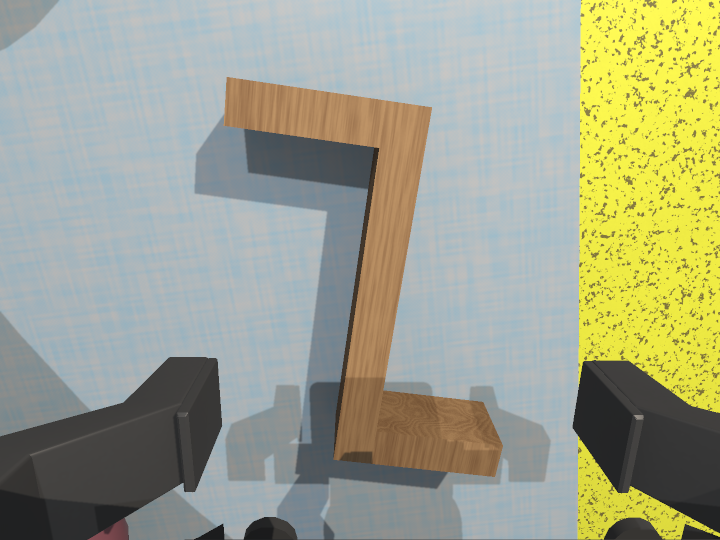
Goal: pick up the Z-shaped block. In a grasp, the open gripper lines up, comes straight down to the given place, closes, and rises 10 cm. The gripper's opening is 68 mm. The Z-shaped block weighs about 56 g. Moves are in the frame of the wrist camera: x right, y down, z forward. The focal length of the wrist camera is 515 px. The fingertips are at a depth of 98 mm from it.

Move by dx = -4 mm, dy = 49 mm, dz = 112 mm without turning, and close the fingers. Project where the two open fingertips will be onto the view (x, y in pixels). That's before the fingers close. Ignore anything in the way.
[285, 446] and [452, 447]

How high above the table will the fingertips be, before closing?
13 mm

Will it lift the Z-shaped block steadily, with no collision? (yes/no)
no

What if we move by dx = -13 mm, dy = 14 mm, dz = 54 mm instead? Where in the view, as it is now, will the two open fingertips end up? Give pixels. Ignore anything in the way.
[225, 396] and [455, 397]

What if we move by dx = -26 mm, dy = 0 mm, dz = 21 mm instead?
[132, 370] and [425, 372]

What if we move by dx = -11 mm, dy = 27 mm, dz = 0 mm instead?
[164, 532] and [521, 532]

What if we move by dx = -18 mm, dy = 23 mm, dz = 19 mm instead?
[162, 475] and [462, 476]

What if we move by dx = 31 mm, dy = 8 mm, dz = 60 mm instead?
[376, 371] and [597, 373]

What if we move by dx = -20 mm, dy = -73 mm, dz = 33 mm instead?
[175, 70] and [443, 76]

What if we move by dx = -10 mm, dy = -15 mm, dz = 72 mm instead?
[249, 294] and [455, 297]

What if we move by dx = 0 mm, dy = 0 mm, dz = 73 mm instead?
[280, 341] and [484, 342]
